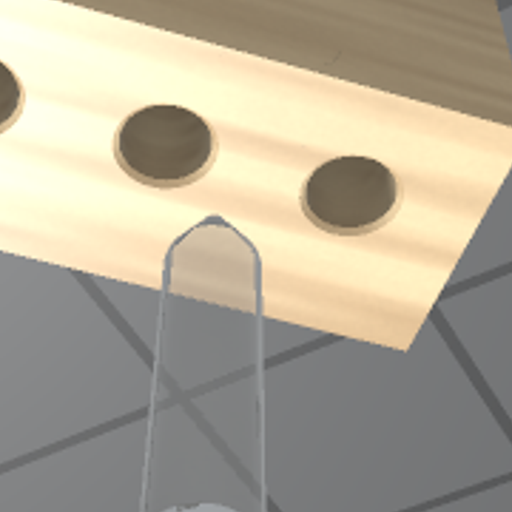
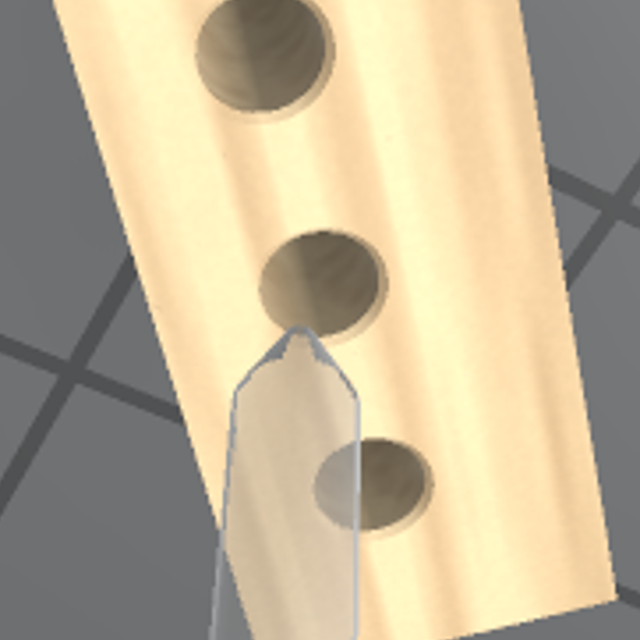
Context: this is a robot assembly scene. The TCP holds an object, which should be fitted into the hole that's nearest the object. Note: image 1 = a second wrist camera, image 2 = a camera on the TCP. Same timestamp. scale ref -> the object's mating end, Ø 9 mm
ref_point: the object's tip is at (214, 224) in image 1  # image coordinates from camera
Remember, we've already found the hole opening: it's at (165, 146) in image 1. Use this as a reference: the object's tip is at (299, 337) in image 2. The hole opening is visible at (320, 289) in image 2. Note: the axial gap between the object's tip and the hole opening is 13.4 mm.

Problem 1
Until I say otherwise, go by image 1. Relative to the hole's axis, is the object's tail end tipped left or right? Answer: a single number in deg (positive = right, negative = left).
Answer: -1
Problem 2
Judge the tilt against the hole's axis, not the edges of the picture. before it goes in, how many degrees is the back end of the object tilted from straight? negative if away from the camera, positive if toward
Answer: +10°
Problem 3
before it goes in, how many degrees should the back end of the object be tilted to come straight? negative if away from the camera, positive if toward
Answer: -10°
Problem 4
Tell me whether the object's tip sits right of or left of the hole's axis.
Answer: right
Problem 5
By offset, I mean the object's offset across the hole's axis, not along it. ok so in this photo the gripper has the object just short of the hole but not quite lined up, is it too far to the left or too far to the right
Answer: too far to the right
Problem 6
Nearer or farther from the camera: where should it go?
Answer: farther
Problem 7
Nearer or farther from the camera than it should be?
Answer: nearer
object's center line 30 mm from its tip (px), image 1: (206, 411)
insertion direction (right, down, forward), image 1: [0.02, -0.62, 0.78]
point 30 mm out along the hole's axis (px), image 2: (375, 516)
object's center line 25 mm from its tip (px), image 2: (286, 582)
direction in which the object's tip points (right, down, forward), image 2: [0.08, -0.66, 0.75]
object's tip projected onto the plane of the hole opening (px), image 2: (279, 247)
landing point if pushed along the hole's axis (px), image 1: (214, 141)
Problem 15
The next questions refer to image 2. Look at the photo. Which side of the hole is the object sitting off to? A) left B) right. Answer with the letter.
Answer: A
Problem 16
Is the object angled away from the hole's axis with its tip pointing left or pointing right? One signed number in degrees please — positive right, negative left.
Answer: 9
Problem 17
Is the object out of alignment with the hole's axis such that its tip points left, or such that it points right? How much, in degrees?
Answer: right, 9°
